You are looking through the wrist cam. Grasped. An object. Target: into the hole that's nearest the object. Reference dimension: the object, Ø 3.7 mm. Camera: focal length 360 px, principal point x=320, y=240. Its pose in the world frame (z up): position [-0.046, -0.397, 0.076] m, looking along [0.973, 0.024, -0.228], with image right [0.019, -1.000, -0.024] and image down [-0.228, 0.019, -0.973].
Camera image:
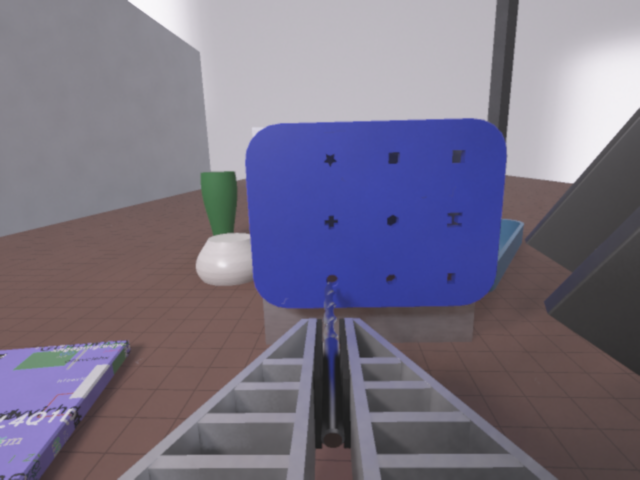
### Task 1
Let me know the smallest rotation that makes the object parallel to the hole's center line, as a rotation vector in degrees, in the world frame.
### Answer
[0, 1, 0]

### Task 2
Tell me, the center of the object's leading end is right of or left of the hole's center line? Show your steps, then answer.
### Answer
Leading end at x=329, y=287, hole at x=332, y=280
Gap along the axis ≈ 7.4 mm
Pushed straight in, it lands at x=329, y=279
Its miss has a component of 2.6 px left
Scale that way ≈ 2.86 px/mm
Offset = 2.6 / 2.86 = 0.9 mm
Final answer: left

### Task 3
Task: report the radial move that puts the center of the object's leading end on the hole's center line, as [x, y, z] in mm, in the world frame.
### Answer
[0.0, -0.9, -0.3]

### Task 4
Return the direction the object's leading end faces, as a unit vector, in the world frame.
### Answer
[1.00, 0.00, 0.01]

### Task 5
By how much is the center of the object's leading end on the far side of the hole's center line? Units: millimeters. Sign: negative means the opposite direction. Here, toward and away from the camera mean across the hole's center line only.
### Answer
-0.3
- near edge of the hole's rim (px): x=332, y=274
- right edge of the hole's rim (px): x=338, y=280
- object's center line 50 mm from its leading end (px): x=331, y=382
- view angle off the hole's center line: 20 degrees
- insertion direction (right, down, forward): [0.02, -0.23, 0.97]
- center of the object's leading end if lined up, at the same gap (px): x=332, y=288
